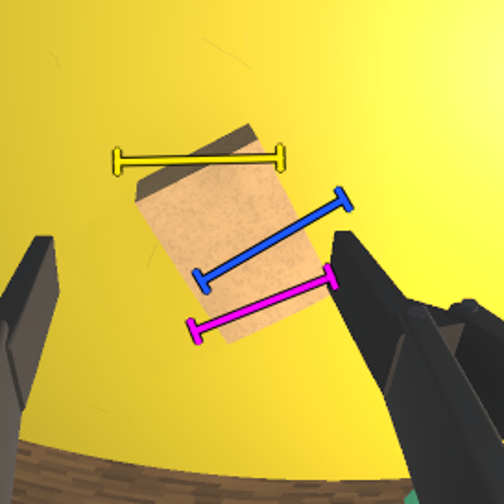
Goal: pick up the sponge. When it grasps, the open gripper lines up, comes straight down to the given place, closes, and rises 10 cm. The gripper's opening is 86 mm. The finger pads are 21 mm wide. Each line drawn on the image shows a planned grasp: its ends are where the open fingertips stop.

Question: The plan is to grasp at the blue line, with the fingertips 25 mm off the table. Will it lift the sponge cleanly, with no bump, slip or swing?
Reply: No
